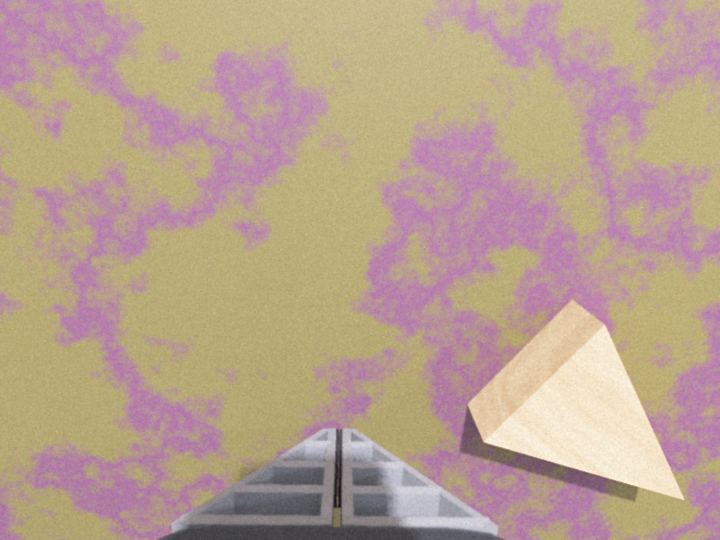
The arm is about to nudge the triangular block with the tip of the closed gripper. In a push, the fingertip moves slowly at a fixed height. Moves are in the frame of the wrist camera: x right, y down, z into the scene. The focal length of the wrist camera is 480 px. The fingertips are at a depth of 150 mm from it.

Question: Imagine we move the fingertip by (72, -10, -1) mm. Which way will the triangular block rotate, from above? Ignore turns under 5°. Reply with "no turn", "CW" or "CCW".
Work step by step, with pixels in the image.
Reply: The push goes from (339, 442) to (571, 410).
In the image, it goes mostly right.
The center of mass is at (576, 406).
The push's line passes through the center of mass.
Pushing right, through the center of mass, slides it with almost no turn.
Answer: no turn

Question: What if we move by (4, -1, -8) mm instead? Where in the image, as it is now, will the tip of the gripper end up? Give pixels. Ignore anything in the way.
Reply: (353, 448)

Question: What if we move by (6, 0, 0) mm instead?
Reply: (357, 442)
